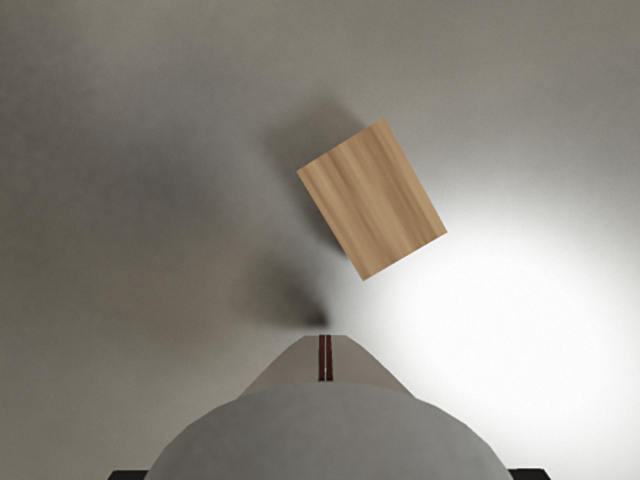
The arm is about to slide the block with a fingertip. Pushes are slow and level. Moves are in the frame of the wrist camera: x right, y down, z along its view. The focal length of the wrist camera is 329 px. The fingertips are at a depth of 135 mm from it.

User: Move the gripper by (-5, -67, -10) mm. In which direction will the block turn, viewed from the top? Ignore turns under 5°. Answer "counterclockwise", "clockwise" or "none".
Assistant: clockwise

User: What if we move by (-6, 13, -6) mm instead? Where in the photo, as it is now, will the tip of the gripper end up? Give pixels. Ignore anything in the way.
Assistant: (309, 379)

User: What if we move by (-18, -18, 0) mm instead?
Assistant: (282, 296)

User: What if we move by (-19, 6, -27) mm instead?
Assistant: (267, 383)
